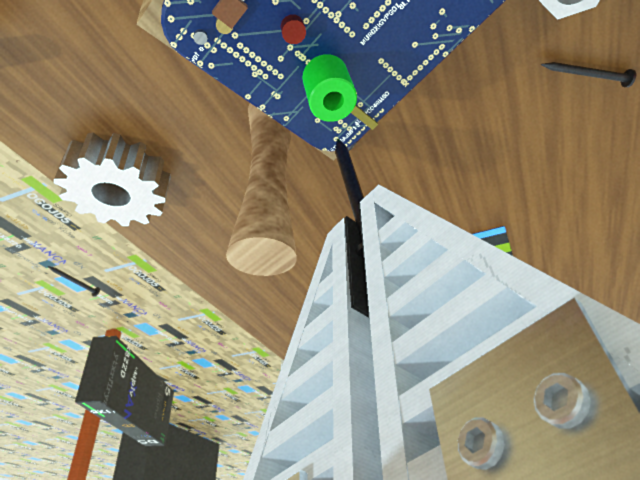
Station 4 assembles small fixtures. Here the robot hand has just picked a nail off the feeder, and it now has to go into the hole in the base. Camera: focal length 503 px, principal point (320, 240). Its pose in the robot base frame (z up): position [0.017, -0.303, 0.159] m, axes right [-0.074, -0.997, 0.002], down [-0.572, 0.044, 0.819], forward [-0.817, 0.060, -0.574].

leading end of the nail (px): (337, 139)
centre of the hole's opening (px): (333, 101)
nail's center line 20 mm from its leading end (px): (356, 197)
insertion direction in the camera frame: [-0.15, -0.71, 0.69]
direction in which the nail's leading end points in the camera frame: [-0.15, -0.71, 0.69]
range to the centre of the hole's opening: 13.2 cm
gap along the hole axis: 19.7 mm
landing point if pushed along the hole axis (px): (323, 94)

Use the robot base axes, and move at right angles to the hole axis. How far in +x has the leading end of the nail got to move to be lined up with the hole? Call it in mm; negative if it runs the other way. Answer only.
-2.3

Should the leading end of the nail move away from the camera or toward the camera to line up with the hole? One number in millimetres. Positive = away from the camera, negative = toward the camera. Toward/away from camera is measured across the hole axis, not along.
2.8

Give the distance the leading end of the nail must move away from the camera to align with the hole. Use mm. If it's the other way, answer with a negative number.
2.8

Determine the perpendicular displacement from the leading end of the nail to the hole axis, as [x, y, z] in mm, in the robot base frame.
[-2.3, -2.3, 0.0]

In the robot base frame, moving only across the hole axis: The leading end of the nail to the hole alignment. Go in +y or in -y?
-y

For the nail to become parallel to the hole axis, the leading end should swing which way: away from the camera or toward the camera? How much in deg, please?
0°

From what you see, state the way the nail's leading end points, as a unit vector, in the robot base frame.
[-0.15, 0.16, -0.98]
